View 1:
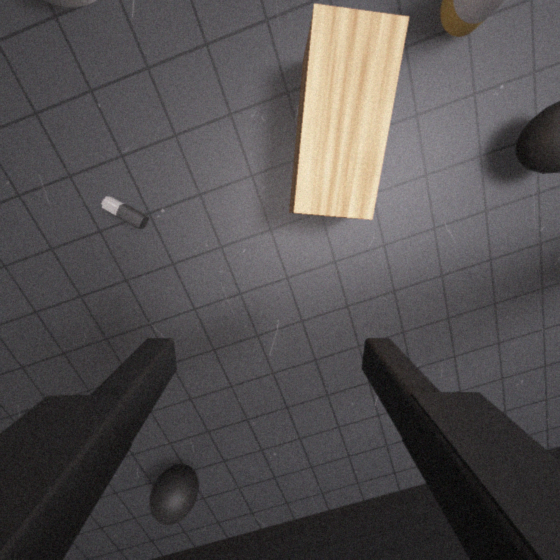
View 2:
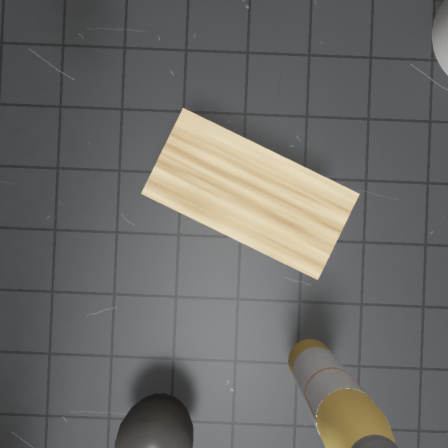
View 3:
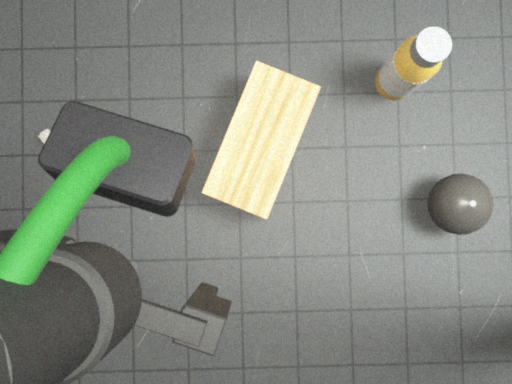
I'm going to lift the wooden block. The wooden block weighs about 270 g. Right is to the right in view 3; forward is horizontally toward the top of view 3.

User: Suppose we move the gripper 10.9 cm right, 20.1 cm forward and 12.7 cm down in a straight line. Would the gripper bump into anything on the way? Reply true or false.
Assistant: true
